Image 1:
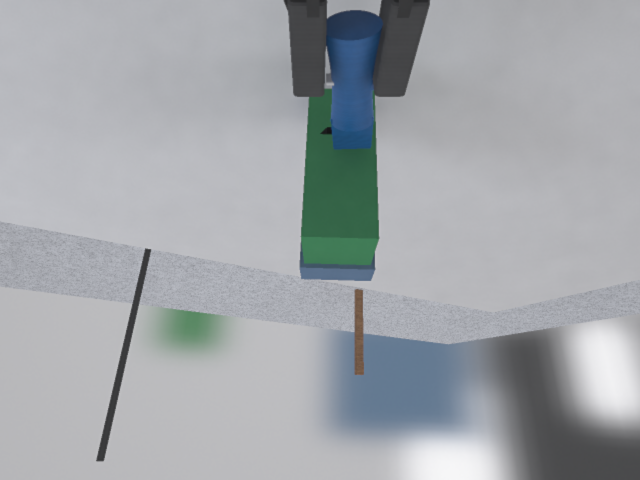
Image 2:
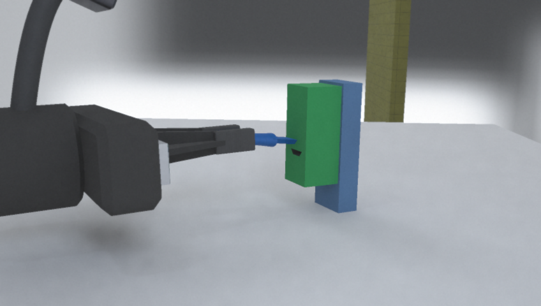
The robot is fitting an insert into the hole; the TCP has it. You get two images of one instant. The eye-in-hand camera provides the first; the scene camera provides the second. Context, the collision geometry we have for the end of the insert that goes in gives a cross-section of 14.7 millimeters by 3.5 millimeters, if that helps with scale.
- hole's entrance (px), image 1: (338,130)
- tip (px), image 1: (352,145)
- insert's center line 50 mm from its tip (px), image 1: (352,47)
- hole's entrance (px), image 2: (296,152)
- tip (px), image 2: (291,140)
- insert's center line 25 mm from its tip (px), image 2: (261,139)
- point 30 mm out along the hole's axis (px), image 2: (258,155)
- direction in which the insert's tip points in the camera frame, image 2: [0.84, 0.03, 0.54]
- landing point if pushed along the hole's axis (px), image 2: (292,140)
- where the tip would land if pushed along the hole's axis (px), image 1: (351,146)
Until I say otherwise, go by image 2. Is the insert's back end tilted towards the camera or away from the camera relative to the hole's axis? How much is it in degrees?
towards, 5.2 deg
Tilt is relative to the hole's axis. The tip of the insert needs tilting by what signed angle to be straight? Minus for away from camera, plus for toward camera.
+5.2°
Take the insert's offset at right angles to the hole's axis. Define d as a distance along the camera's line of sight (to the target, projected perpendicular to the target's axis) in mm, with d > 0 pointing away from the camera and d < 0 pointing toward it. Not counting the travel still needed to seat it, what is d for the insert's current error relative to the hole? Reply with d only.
4
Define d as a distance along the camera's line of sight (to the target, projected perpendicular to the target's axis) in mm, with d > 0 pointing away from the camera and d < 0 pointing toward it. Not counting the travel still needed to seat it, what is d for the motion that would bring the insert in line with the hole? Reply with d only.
-4
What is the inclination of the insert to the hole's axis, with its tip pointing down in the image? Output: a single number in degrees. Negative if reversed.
5.7
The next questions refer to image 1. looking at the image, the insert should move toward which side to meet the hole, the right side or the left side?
the left side
